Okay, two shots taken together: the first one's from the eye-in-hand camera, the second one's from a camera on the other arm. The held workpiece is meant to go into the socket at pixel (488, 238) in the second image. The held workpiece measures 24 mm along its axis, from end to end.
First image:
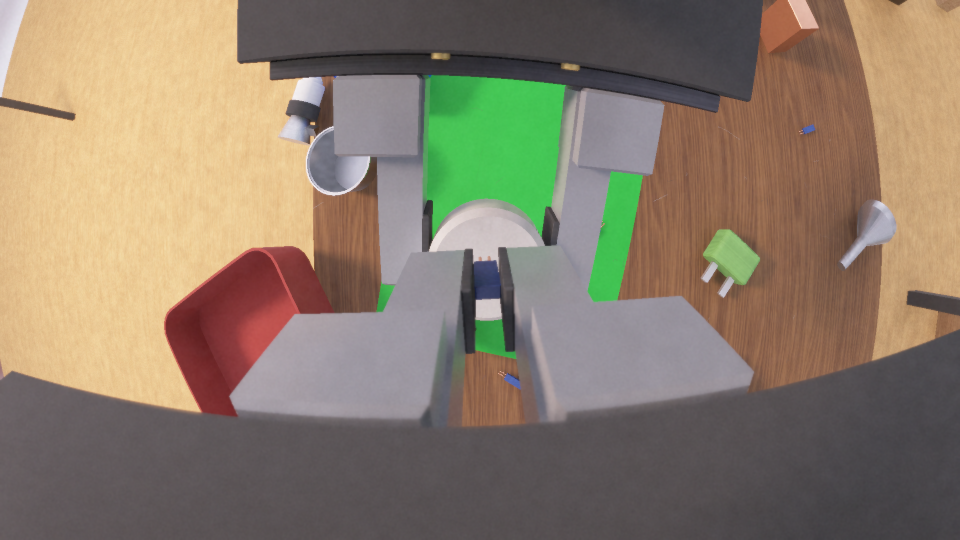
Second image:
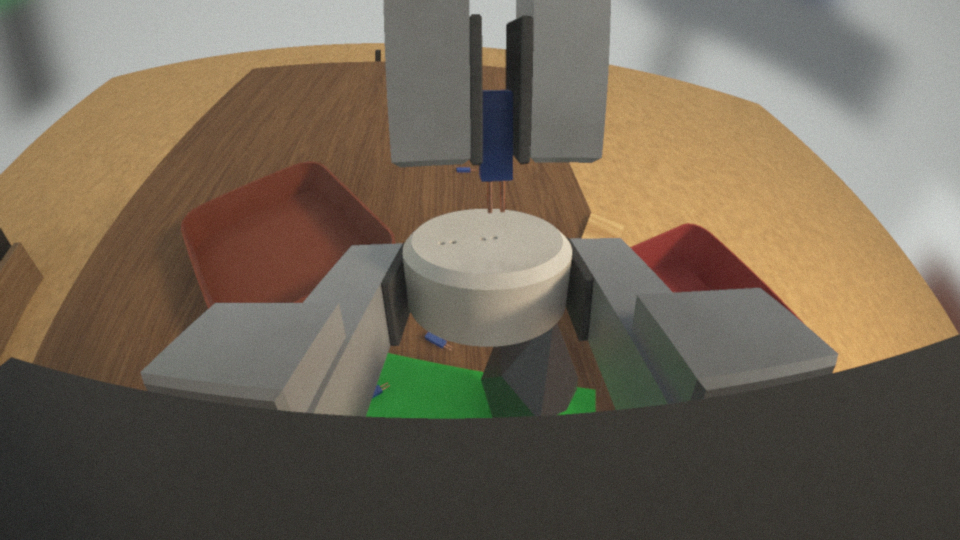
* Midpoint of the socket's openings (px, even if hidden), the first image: (487,265)
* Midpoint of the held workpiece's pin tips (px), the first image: (484,257)
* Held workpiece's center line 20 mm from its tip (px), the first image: (487,285)
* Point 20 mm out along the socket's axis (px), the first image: (488,292)
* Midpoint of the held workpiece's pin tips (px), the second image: (496,212)
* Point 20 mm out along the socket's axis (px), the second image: (489,149)
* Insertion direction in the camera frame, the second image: [0.00, 0.87, 0.49]
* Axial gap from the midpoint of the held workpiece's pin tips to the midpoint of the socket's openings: 8.4 mm
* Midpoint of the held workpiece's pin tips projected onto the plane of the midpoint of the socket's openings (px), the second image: (495,249)
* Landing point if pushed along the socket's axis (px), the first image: (484,248)
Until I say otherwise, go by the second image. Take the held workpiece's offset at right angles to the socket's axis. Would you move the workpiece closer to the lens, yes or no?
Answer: No
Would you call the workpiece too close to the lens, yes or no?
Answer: Yes
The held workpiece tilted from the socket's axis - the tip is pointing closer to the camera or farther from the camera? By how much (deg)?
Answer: 0°
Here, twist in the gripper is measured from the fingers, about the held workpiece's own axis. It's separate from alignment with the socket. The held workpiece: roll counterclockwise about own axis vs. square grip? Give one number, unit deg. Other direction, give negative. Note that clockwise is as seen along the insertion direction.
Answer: 0
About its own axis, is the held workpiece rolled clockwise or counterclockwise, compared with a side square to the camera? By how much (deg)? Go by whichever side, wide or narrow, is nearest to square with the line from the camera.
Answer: Counterclockwise, 8°
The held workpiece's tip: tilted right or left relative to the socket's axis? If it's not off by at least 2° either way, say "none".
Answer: none
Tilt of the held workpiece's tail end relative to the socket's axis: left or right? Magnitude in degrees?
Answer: Left, 1°
